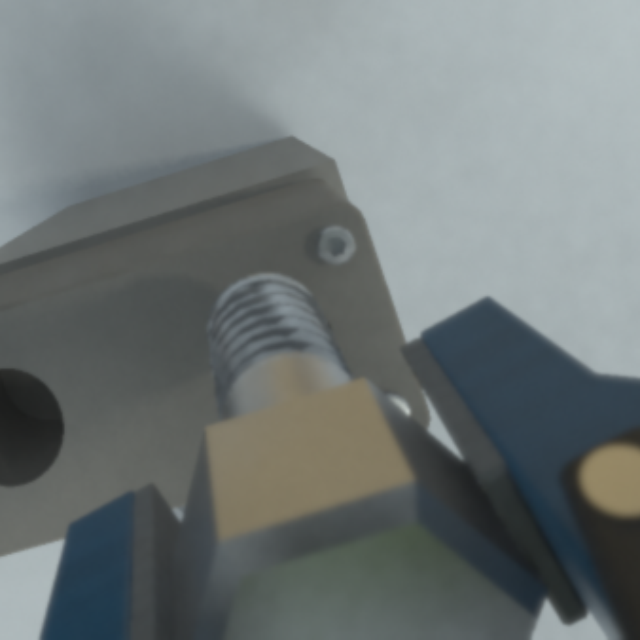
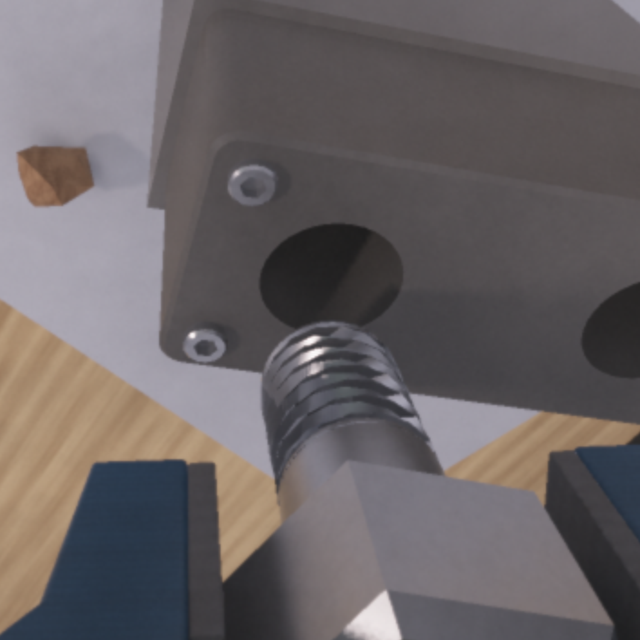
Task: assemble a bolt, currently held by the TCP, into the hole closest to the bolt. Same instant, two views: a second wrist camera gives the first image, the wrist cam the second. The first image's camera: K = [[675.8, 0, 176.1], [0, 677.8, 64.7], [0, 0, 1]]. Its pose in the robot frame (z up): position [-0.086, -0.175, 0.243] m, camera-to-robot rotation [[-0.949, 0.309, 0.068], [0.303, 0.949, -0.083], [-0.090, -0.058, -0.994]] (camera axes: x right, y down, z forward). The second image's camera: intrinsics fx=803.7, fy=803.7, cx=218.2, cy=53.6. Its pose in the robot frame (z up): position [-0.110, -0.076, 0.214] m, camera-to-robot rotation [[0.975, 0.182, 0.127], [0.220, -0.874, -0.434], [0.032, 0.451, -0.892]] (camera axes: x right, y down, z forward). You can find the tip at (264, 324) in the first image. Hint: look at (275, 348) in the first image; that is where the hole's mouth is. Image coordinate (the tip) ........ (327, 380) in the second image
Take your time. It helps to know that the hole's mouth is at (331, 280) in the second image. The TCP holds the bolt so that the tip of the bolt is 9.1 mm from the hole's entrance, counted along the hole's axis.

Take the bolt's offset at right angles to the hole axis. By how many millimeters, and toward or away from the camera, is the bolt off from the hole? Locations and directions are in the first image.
6.5 mm toward the camera.
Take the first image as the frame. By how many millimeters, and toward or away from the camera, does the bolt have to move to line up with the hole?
6.5 mm away from the camera.
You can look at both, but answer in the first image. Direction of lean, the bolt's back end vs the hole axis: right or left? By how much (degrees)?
6° right
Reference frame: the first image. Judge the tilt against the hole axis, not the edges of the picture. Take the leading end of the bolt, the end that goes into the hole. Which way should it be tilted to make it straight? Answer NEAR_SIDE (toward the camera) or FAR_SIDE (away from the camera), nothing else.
FAR_SIDE
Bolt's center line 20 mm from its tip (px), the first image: (296, 430)
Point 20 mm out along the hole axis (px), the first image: (285, 409)
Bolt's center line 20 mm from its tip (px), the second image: (366, 510)
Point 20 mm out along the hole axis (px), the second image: (363, 423)
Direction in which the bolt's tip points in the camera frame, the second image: [-0.04, -0.19, 0.98]
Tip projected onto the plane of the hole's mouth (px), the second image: (316, 320)
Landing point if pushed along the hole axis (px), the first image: (261, 304)
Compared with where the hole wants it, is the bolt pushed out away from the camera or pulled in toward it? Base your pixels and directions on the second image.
Pushed out
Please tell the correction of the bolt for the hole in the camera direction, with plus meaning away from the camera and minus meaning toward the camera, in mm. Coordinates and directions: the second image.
-6.0 mm
